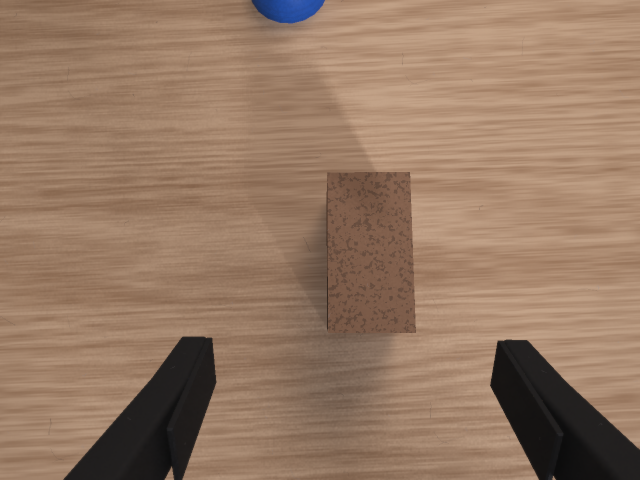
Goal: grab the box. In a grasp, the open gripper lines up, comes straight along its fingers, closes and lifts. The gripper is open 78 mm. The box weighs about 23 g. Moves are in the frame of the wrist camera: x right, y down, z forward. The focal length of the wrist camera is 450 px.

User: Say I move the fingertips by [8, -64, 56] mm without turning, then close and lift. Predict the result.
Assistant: It's held firmly, and lifts cleanly.

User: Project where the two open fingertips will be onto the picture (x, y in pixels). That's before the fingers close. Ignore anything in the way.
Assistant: [265, 164] and [458, 165]

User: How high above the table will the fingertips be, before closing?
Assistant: 42 mm

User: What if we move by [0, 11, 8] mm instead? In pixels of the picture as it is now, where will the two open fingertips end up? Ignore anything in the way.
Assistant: [220, 391] and [483, 394]

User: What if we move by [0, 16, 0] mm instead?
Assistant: [214, 418] and [493, 421]
